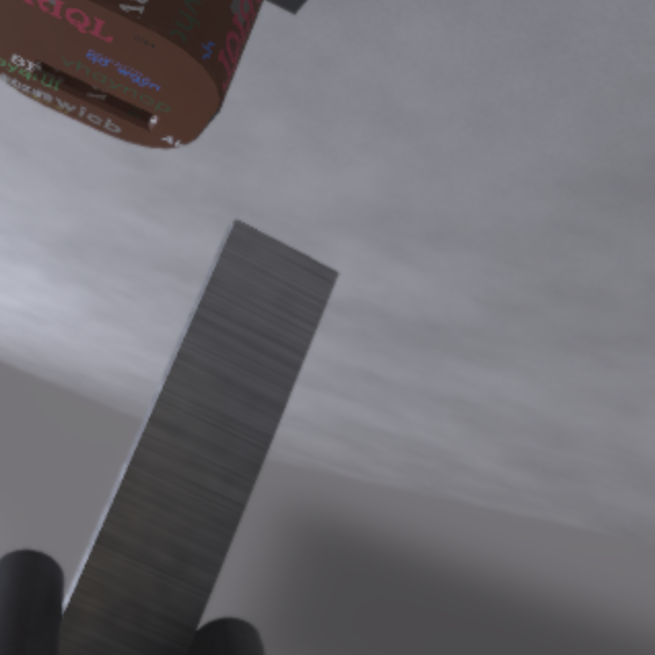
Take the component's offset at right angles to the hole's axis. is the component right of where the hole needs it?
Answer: yes
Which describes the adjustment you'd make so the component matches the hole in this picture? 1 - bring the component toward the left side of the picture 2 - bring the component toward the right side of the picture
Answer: 1
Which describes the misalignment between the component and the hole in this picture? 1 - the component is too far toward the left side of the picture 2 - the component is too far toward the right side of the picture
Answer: 2
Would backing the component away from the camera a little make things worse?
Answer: No
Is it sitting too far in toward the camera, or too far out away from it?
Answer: Too far in toward the camera
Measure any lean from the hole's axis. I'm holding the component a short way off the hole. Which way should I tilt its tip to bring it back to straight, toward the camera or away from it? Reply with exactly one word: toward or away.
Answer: toward
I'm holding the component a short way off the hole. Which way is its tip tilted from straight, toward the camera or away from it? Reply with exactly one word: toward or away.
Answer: away
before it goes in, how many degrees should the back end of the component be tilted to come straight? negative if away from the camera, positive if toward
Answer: -3°
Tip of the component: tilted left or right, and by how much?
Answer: Right by 3°
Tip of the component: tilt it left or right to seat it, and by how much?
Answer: Left by 3°
